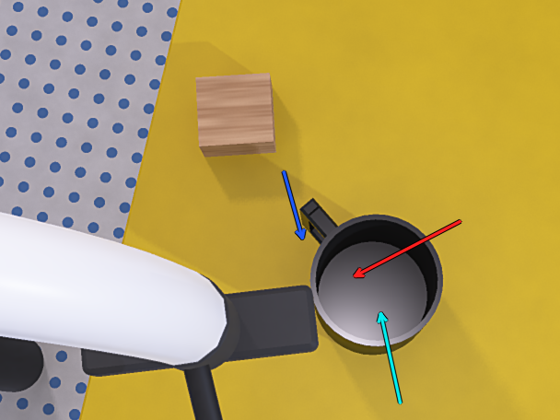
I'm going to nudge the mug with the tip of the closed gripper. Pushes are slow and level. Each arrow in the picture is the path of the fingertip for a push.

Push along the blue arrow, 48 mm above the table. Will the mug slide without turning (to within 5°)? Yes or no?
No
